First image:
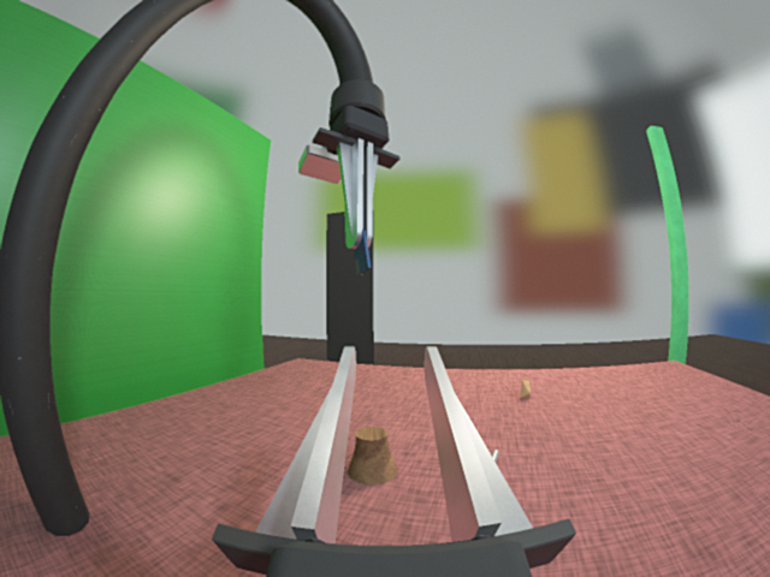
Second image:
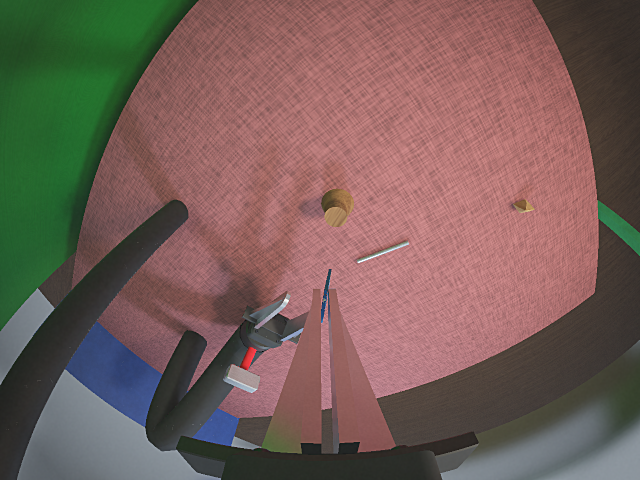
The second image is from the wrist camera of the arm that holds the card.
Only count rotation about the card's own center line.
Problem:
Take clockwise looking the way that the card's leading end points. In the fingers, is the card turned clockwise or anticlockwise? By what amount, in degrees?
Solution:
7.0° clockwise
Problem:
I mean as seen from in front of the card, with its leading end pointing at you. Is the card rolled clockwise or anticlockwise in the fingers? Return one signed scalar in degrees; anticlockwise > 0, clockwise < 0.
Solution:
7.0
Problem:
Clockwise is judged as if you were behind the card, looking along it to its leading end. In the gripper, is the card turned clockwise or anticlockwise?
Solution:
clockwise
